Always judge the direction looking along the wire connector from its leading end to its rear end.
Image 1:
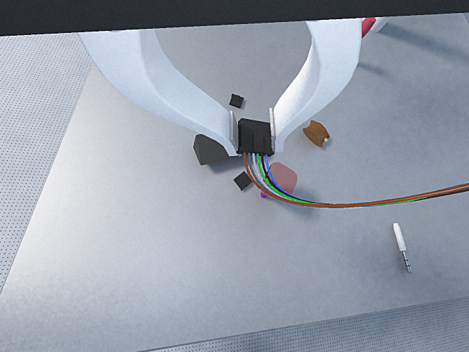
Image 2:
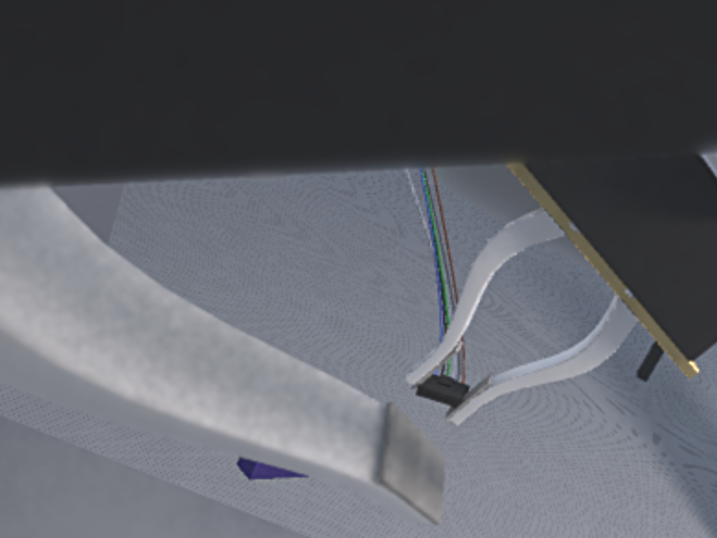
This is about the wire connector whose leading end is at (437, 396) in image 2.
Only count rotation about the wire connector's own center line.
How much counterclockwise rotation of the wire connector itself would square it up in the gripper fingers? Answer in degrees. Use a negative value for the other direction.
-29
